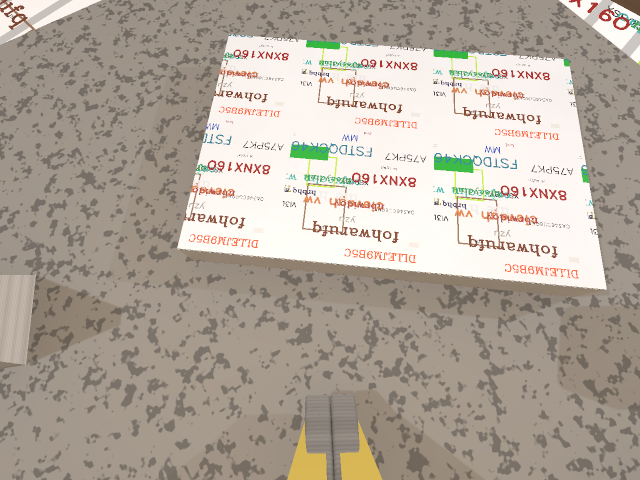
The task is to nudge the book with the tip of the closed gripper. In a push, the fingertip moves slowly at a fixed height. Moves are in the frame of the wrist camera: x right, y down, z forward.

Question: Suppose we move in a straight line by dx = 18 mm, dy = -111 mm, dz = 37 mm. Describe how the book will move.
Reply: It slides, and turns clockwise by about 5° (seen from above).

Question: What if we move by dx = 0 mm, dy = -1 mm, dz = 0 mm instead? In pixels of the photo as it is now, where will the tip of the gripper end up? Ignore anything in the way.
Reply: [330, 405]
